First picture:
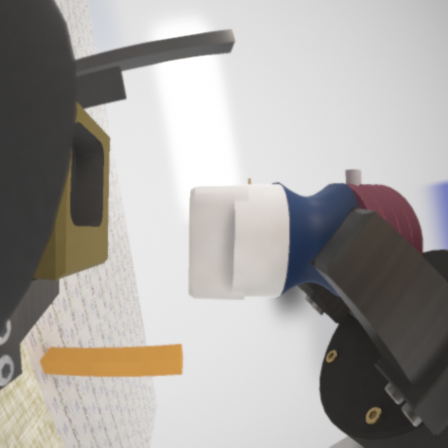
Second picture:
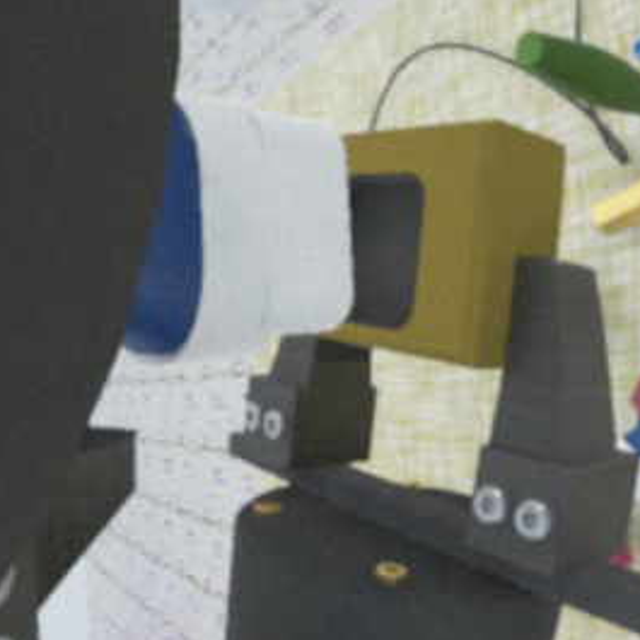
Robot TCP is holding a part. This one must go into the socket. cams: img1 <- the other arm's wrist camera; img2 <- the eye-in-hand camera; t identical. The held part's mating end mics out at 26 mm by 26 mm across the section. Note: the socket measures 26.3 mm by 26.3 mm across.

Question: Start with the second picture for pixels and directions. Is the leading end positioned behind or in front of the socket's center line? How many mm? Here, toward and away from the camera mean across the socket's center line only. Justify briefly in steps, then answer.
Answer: The second picture: leading end at (287, 232), socket at (364, 249)
The first picture: leading end at (193, 237), socket at (89, 178)
Let g be the gap along the axis, d the offset away from the second picture's camera, and s the offset downward in the second picture
s ≈ -0.9 mm
In the second picture it looks 10.4 mm out along the axis: 0.74 g + 0.67 d = 10.4
In the first picture it looks 15.4 mm across the axis (down is positive): -0.97 d - 0.23 s = 15.4
Solving: g = 28.2 mm, d = -15.7 mm
Answer: in front, 15.7 mm

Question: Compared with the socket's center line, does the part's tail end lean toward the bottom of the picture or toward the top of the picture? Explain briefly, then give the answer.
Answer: Leading end at (287, 232)
10 mm back along its center line: (223, 231)
If it were straight, that would be at (223, 224)
The difference has a component of 7.0 px toward the bottom of the picture
At about 7.99 px/mm, that's 7.0 / 7.99 = 0.9 mm
Its tail end leans asin(0.9 / 10) = 5° that way, so its leading end points toward the top of the picture
Answer: down

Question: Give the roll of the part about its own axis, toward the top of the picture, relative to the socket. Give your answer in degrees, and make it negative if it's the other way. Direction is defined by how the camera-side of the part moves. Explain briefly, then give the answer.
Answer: Across its leading end, its midline runs from (283, 141) to (292, 325)
Matched to the socket, that would run from (290, 139) to (285, 324)
So it's rolled about 7° toward the top of the picture
Answer: 7
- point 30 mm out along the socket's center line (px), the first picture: (201, 176)
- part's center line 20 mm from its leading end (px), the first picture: (271, 238)
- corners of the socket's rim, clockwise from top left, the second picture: (324, 176), (427, 171), (411, 334), (309, 316)
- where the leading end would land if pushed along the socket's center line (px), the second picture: (431, 252)
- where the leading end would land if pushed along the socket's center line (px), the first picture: (88, 235)
